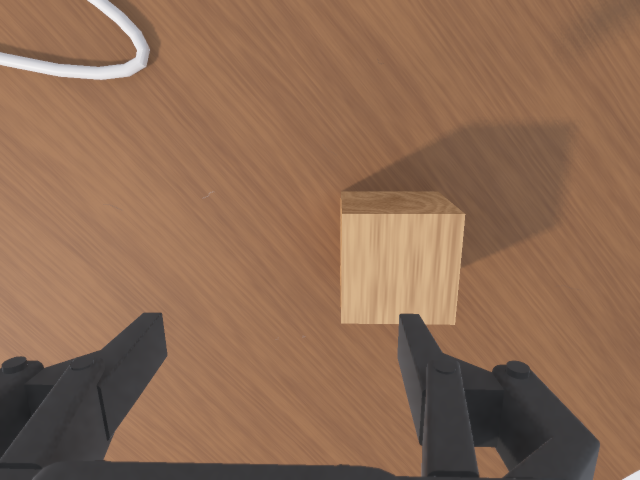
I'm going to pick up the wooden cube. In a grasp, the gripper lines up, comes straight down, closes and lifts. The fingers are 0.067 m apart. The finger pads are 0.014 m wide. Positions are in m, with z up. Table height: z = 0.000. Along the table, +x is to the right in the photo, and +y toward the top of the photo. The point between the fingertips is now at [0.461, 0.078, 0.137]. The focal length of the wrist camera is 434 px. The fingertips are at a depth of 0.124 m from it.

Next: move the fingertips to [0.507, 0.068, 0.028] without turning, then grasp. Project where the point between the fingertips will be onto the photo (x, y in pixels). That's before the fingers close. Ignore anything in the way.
[392, 251]

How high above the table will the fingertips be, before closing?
0.028 m

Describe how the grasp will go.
It's held firmly, and lifts cleanly.
